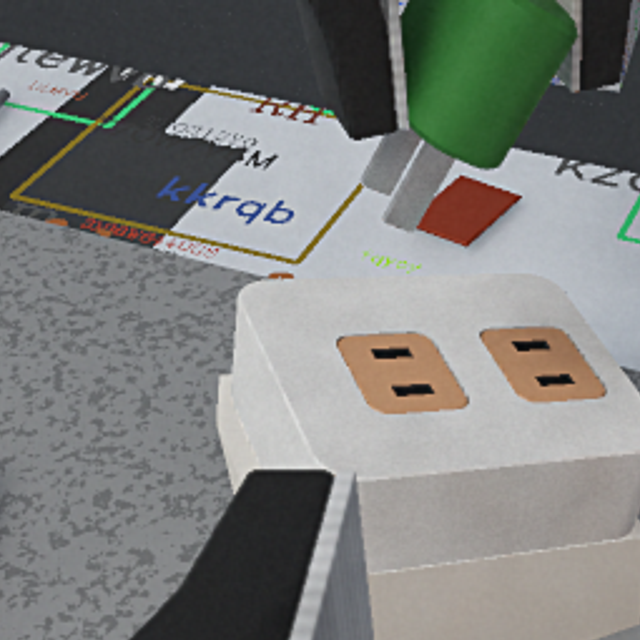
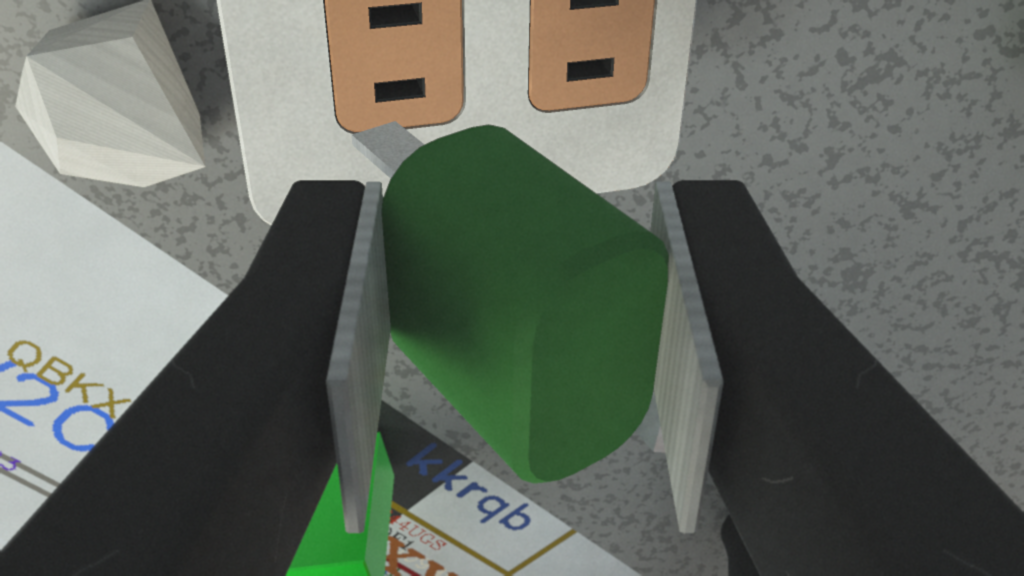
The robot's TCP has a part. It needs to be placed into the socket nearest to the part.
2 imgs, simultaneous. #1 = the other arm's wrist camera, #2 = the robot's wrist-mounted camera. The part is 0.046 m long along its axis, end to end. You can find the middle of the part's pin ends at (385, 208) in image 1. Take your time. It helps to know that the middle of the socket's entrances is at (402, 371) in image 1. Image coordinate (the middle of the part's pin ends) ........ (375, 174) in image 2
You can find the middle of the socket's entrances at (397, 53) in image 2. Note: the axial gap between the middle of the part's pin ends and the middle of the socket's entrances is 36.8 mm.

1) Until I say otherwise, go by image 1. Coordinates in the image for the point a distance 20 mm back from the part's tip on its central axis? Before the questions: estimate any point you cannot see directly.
(438, 112)
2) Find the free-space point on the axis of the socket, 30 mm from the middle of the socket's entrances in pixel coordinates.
(426, 241)
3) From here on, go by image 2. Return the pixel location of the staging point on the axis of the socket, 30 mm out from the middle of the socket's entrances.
(434, 143)
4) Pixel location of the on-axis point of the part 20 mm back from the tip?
(459, 249)
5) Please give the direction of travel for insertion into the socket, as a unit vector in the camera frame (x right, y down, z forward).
[-0.24, -0.58, 0.77]
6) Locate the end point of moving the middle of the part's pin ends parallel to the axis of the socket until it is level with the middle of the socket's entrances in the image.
(340, 58)
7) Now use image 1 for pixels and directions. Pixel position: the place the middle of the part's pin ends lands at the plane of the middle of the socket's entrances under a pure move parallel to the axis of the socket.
(359, 373)
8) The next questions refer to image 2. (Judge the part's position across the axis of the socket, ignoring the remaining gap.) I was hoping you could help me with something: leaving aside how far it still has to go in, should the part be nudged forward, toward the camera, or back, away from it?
back
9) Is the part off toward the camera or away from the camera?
toward the camera
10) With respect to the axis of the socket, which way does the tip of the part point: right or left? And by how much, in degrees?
20 degrees left
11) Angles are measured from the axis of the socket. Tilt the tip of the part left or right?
Right
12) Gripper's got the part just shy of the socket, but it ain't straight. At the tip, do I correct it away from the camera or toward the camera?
Away
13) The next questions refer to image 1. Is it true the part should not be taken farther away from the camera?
No
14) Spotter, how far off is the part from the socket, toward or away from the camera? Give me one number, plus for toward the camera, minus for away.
+3.6 mm
